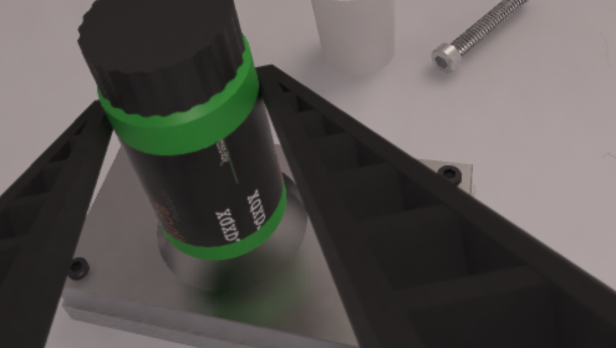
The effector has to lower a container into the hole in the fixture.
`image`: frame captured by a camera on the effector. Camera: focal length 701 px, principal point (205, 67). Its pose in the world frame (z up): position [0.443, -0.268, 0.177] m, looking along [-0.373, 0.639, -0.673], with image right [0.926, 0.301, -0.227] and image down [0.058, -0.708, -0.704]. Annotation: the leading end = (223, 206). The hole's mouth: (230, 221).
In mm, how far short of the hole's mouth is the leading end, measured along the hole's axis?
11.7 mm
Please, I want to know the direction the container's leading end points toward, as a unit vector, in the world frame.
[0.00, 0.00, -1.00]
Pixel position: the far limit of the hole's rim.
(210, 165)
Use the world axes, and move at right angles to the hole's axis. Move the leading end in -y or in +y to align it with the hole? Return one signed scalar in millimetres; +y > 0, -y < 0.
3.1
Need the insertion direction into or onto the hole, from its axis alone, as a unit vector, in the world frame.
[0.00, 0.00, -1.00]
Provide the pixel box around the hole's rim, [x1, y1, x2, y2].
[157, 160, 307, 292]
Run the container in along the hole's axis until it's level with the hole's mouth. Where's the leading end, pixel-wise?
(232, 231)
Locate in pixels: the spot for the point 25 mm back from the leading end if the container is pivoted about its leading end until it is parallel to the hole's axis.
(201, 145)
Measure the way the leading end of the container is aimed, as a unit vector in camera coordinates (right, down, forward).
[0.23, 0.71, 0.67]
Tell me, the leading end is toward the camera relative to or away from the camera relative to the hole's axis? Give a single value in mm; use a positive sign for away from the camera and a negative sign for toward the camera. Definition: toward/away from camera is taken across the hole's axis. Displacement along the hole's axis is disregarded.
-3.4
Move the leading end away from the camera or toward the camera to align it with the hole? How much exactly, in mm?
Away, 3.4 mm
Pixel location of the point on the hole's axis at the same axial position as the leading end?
(221, 196)
